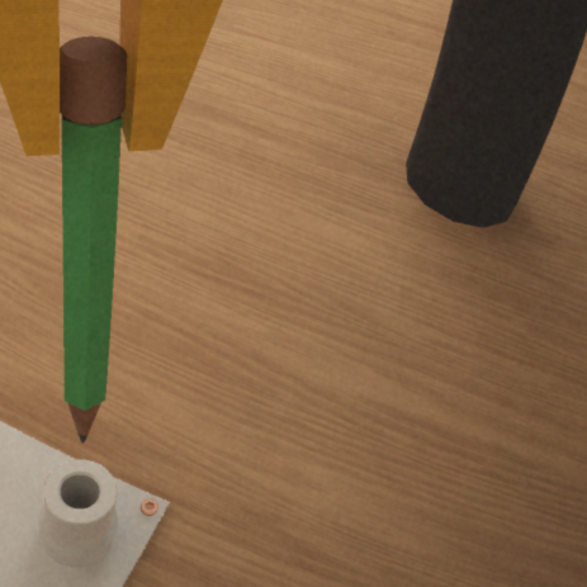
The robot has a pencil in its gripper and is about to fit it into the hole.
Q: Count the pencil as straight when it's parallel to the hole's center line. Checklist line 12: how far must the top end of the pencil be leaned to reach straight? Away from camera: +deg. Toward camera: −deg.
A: -3°

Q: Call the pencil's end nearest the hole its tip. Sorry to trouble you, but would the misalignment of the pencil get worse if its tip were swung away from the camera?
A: No

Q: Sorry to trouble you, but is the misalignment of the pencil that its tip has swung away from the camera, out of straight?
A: No
